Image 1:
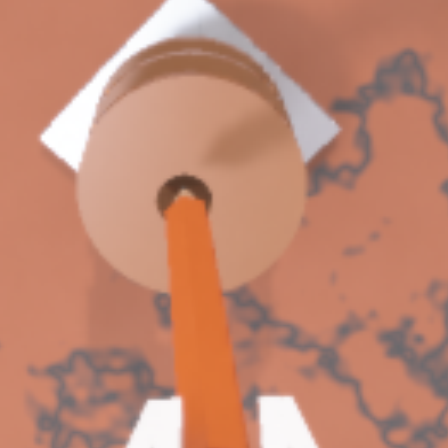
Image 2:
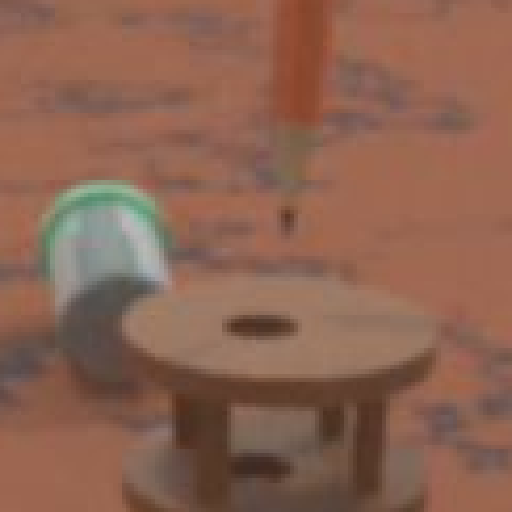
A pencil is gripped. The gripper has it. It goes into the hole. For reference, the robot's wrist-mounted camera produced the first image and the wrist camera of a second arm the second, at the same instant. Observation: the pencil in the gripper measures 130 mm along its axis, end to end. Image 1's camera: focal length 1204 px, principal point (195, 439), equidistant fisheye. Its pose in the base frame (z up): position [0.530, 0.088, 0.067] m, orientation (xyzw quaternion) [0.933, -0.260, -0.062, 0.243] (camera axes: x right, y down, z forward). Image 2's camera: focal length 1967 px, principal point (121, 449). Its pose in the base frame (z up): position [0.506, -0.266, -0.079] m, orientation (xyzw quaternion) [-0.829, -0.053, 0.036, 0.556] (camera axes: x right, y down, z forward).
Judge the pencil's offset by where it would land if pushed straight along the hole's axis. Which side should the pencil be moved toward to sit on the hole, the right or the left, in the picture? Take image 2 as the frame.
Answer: left

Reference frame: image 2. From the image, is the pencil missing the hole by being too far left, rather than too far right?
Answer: No

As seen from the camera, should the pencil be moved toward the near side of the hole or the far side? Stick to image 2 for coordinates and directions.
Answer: near

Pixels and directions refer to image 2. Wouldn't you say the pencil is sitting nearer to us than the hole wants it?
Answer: No

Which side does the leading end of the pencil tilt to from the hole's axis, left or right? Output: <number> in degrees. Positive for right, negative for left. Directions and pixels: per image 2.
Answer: -2

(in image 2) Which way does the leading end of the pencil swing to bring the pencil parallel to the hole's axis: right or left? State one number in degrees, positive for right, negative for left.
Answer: 2
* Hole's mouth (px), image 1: (184, 201)
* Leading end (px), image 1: (184, 189)
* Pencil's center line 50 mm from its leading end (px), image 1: (194, 273)
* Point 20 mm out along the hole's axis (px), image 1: (184, 232)
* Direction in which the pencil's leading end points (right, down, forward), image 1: [-0.04, -0.46, 0.89]
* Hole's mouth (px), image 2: (260, 326)
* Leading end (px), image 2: (286, 236)
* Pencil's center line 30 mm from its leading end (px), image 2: (302, 40)
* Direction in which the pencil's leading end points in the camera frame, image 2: [-0.04, 0.93, 0.38]
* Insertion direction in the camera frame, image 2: [0.00, 0.92, 0.38]
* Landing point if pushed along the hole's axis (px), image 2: (284, 315)
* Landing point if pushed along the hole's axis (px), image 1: (183, 171)

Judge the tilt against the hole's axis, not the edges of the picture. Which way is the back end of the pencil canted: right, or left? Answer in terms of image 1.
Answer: It's canted right.
